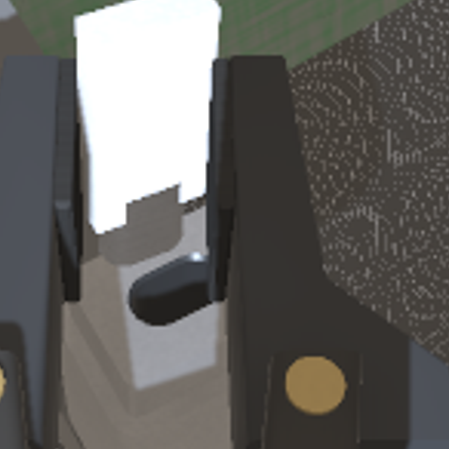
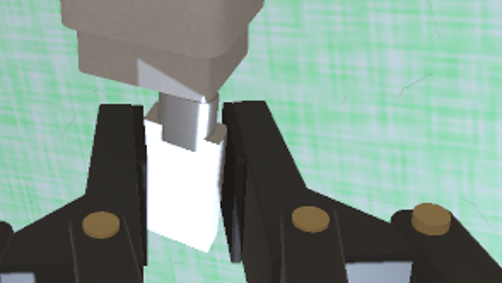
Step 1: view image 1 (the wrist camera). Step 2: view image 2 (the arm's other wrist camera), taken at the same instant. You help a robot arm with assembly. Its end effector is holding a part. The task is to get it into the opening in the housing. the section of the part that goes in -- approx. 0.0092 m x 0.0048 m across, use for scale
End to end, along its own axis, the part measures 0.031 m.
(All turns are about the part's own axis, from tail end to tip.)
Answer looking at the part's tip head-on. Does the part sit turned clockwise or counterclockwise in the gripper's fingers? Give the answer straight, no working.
Clockwise
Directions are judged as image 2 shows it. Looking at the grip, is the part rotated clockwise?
Yes
